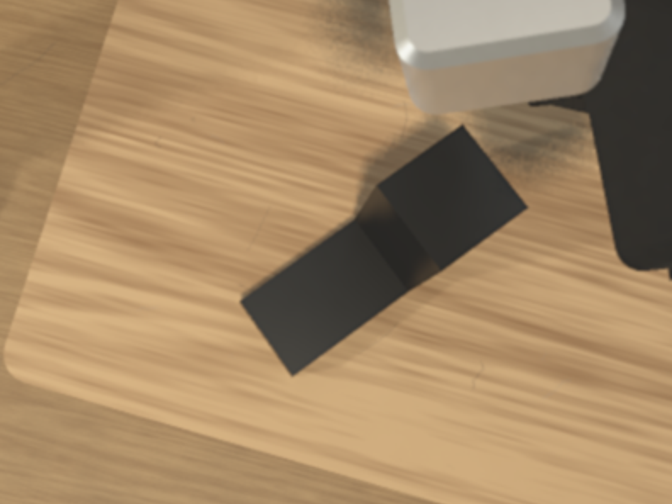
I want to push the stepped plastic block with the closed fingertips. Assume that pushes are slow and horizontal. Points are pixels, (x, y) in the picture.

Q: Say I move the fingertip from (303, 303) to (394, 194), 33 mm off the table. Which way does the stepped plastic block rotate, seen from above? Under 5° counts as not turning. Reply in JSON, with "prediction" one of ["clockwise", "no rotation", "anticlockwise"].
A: {"prediction": "clockwise"}
